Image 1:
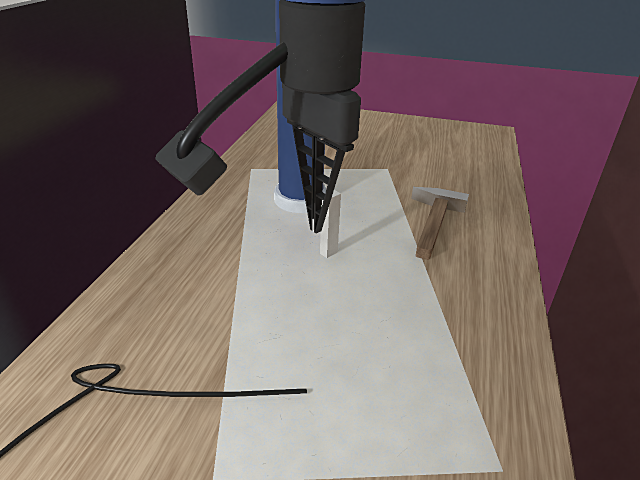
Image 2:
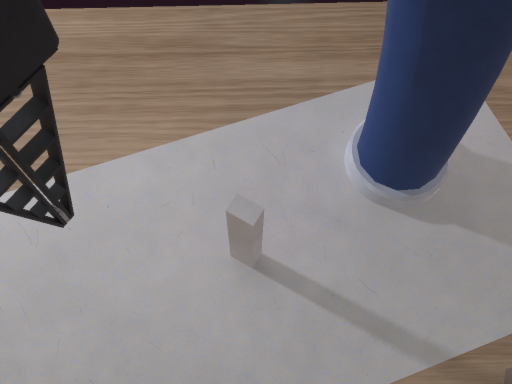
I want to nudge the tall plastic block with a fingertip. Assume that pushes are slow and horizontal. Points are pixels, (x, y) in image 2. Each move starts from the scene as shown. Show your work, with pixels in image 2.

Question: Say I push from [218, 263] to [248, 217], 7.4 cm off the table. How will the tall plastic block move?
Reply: Center of mass: [245, 234]
The push is 7.4 cm up, and the edge of the base is 0.7 cm past the center of mass.
Tipping takes table friction over about 0.1, and most tables have more.
Answer: It starts to tip over.

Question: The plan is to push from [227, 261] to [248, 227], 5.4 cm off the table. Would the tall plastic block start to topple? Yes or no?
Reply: Center of mass: [245, 234]
The push is 5.4 cm up, and the edge of the base is 0.7 cm past the center of mass.
Tipping takes table friction over about 0.1, and most tables have more.
Answer: Yes
